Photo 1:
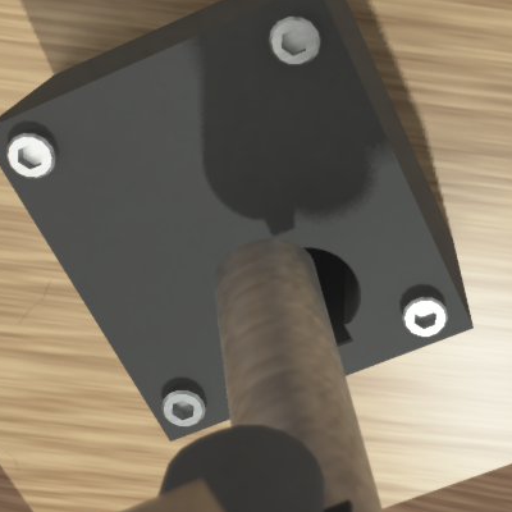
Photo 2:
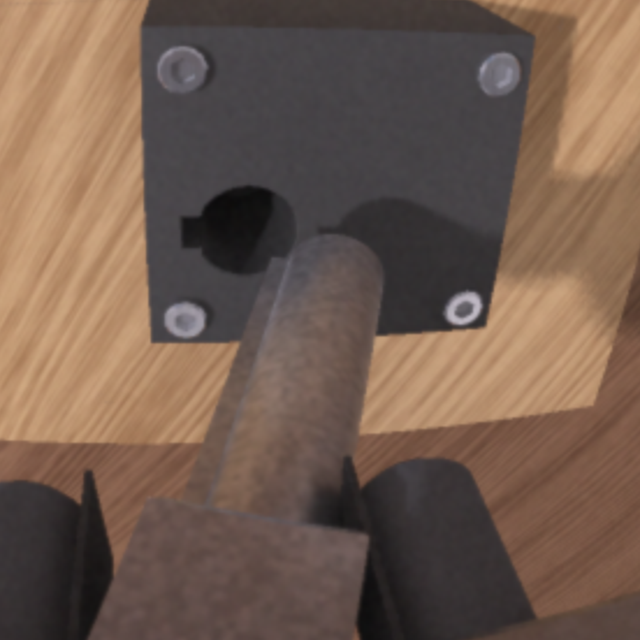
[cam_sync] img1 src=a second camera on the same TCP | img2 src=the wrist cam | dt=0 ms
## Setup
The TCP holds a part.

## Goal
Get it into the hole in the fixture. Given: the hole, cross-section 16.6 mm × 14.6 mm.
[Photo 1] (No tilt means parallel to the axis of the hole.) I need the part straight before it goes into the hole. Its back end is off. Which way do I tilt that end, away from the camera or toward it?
Toward the camera.

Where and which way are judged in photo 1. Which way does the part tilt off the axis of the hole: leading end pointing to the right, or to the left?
left

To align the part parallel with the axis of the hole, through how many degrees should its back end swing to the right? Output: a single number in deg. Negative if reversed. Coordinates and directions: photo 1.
-15.6

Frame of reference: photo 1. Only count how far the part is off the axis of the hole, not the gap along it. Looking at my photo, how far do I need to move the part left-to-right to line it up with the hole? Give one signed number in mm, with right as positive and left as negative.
+6 mm

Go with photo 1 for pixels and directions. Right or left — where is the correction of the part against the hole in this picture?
Right

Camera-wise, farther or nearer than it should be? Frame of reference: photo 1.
Nearer

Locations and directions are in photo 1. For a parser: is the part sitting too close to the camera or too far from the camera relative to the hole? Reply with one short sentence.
It is too close to the camera.

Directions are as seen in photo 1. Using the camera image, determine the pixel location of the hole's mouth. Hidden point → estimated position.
[308, 294]

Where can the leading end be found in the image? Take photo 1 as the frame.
[265, 278]

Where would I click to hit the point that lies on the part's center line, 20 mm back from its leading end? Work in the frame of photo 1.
[291, 407]

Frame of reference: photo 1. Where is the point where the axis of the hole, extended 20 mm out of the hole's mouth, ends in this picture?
[298, 380]

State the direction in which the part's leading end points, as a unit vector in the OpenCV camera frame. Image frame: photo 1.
[-0.23, -0.53, 0.82]

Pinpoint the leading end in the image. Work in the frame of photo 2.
[335, 274]

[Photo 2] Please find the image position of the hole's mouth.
[247, 232]

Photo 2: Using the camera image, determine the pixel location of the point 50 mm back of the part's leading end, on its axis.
[245, 622]

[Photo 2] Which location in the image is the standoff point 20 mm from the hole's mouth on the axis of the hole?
[260, 310]

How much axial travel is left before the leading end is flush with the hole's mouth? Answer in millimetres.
13 mm

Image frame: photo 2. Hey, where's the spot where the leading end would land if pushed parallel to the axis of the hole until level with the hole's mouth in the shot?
[320, 229]

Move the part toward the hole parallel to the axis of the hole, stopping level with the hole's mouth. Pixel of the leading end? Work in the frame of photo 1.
[274, 233]

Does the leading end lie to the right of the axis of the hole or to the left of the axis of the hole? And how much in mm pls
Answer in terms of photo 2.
right, 10 mm
